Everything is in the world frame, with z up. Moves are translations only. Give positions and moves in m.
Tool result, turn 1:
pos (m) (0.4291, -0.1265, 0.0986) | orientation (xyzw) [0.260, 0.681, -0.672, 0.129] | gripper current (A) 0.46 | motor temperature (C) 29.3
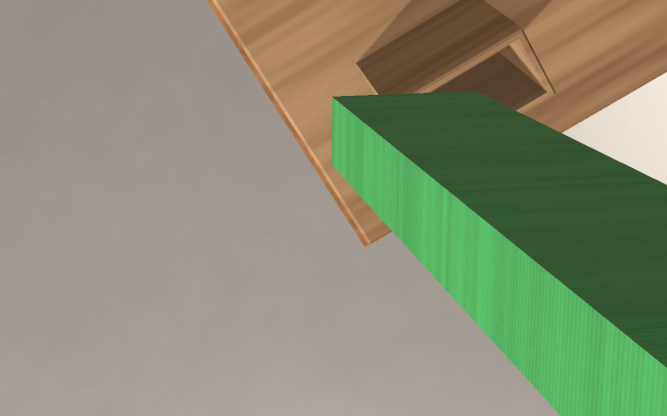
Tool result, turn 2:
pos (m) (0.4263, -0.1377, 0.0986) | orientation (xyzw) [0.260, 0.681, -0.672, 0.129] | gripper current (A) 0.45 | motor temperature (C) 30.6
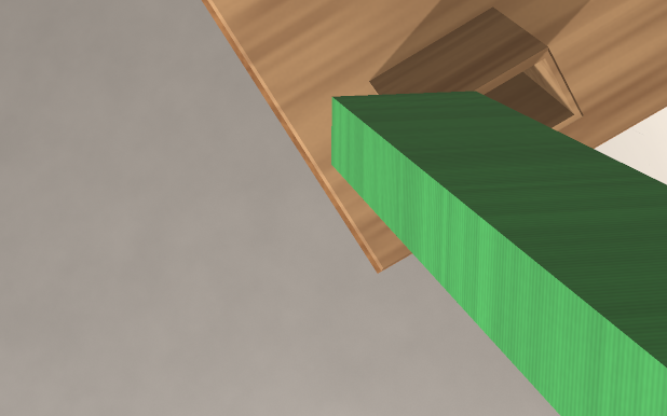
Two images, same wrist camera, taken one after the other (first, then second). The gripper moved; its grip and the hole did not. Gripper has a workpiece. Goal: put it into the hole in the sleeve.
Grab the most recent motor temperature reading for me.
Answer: 30.6 C
